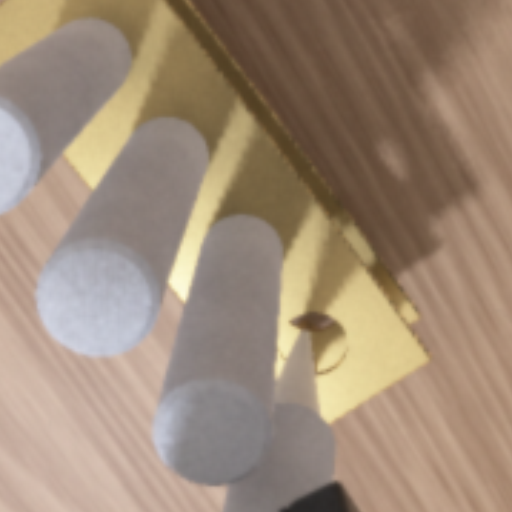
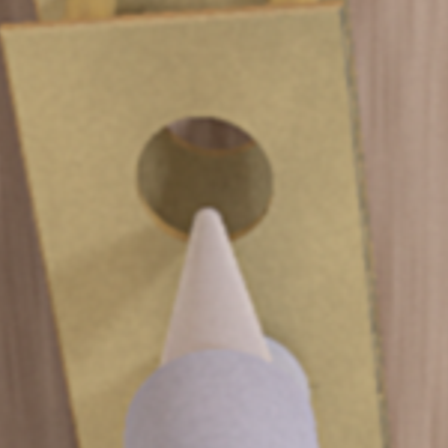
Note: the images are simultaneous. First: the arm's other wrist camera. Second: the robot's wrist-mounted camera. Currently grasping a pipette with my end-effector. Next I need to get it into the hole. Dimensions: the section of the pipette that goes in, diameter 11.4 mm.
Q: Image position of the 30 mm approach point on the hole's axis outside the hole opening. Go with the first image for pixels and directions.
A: (314, 415)
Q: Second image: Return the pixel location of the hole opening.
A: (204, 182)
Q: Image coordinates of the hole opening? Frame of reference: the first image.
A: (313, 344)
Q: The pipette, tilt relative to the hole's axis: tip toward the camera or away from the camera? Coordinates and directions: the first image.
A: toward
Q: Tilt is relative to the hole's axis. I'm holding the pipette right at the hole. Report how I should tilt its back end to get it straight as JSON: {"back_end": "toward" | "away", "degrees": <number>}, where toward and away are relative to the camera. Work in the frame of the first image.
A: {"back_end": "toward", "degrees": 2}
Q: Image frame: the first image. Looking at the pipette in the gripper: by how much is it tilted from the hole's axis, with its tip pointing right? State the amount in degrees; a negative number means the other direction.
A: 4
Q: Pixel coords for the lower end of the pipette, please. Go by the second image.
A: (207, 220)
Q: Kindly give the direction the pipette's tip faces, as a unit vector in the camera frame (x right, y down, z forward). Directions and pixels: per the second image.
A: [-0.13, -0.58, 0.80]
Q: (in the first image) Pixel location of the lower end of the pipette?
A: (304, 335)
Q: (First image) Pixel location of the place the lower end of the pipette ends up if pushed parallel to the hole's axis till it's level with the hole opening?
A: (304, 332)
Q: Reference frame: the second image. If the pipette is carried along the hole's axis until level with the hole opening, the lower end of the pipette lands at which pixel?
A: (208, 212)
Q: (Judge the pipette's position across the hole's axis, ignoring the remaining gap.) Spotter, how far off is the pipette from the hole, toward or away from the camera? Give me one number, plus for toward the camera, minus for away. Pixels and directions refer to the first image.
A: +2.5 mm
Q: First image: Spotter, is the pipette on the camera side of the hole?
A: Yes
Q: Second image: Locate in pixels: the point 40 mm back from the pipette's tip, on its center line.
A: (219, 427)
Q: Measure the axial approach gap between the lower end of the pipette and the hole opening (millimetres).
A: 1.8 mm
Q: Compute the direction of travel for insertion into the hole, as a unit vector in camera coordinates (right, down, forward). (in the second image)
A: [-0.06, -0.58, 0.81]
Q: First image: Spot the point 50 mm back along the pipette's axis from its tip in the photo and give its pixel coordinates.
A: (282, 475)
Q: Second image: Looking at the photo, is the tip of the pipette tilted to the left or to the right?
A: To the left.
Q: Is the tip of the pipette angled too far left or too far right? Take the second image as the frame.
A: Too far left
